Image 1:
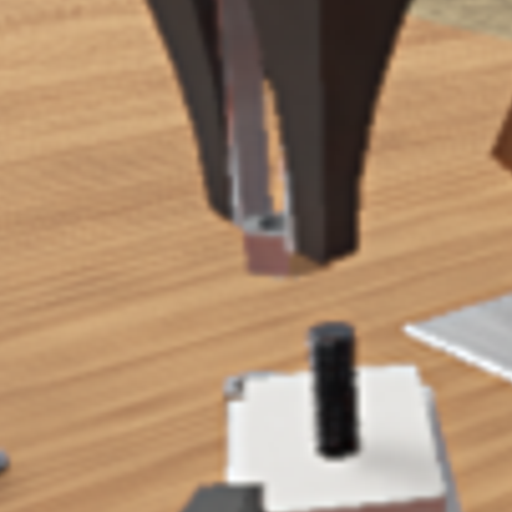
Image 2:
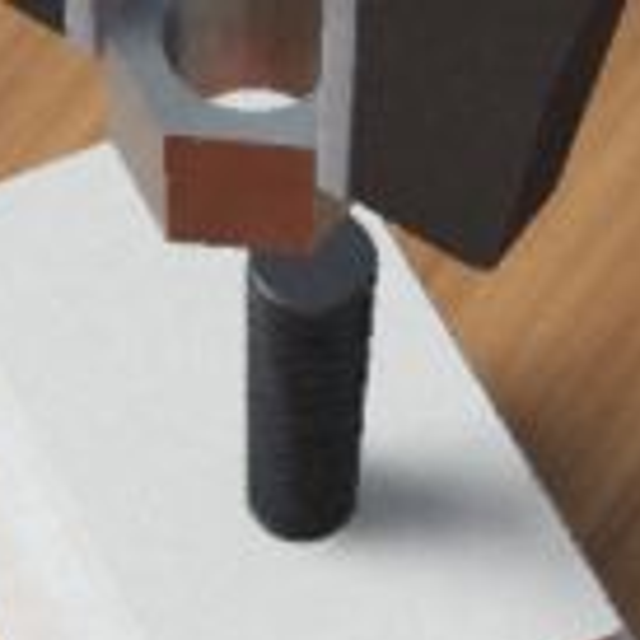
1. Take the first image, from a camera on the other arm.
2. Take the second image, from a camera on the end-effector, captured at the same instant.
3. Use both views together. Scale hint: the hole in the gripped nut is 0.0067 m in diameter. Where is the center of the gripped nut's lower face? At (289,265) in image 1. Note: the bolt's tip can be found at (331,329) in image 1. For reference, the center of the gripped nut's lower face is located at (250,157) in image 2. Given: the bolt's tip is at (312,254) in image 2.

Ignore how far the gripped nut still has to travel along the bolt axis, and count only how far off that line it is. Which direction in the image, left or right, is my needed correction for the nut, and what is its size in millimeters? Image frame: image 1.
Right, 4 mm
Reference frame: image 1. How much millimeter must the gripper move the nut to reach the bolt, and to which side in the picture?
4 mm to the right
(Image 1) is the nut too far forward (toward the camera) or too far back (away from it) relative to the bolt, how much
too far forward, 3 mm
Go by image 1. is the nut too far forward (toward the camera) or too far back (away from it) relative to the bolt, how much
too far forward, 3 mm
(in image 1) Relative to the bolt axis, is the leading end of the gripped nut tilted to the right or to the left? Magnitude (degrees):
left, 1 deg
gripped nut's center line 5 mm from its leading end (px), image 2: (252,40)
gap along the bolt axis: 0.009 m
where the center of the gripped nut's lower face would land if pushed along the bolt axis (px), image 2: (248,334)
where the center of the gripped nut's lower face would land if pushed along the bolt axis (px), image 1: (294,340)
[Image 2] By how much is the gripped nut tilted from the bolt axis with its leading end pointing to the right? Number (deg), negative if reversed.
0
